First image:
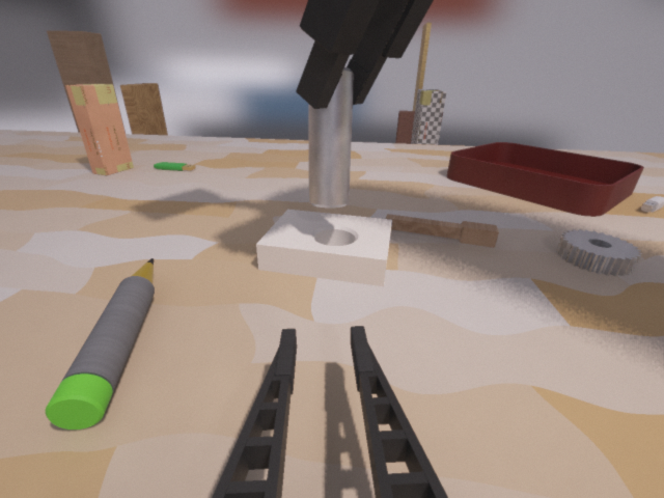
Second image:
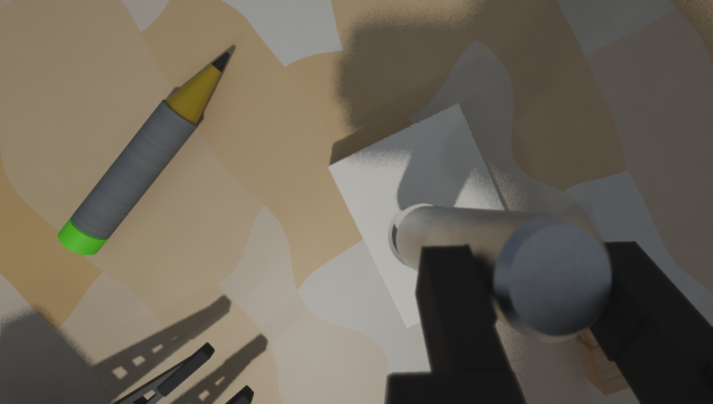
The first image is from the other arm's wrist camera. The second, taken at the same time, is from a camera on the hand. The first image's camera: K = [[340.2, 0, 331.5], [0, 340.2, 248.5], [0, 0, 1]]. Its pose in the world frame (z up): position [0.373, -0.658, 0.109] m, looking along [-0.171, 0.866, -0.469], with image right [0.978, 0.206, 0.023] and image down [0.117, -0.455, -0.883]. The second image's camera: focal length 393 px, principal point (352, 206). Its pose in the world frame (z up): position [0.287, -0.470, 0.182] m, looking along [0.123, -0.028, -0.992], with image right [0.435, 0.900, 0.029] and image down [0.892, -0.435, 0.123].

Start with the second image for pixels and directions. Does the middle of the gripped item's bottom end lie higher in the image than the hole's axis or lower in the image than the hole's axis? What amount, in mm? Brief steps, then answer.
Tip at (426, 238), hole at (423, 235)
Gap along the axis ≈ 22.5 mm
Pushed straight in, it lands at (416, 228)
Its miss has a component of 6.9 px up in the image
Scale that way ≈ 2.19 px/mm
Offset = 6.9 / 2.19 = 3.2 mm
Answer: 3.2 mm higher

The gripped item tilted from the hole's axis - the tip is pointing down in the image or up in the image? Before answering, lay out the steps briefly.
Tip at (426, 238)
50 mm back along its center line: (489, 258)
If it were straight, that would be at (467, 276)
The difference has a component of 17.8 px up in the image
At about 3.66 px/mm, that's 17.8 / 3.66 = 4.9 mm
Its tail end leans asin(4.9 / 50) = 6° that way, so its tip points down in the image
Answer: Down

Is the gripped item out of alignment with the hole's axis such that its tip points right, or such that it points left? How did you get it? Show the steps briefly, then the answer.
Tip at (426, 238)
50 mm back along its center line: (489, 258)
If it were straight, that would be at (467, 276)
The difference has a component of 22.4 px right
At about 3.71 px/mm, that's 22.4 / 3.71 = 6.0 mm
Its tail end leans asin(6.0 / 50) = 7° that way, so its tip points left
Answer: Left

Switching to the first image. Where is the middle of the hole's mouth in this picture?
(335, 235)

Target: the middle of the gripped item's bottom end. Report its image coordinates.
(328, 204)

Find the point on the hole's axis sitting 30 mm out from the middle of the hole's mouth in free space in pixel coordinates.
(336, 193)

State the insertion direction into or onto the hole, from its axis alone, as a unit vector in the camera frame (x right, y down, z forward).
[-0.02, 0.88, 0.47]

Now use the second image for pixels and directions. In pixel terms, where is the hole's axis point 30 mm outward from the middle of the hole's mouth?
(439, 250)

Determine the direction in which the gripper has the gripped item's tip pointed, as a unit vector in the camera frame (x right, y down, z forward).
[-0.15, -0.02, 0.99]

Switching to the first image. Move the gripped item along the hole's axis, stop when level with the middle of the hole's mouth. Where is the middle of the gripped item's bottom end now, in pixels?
(328, 235)
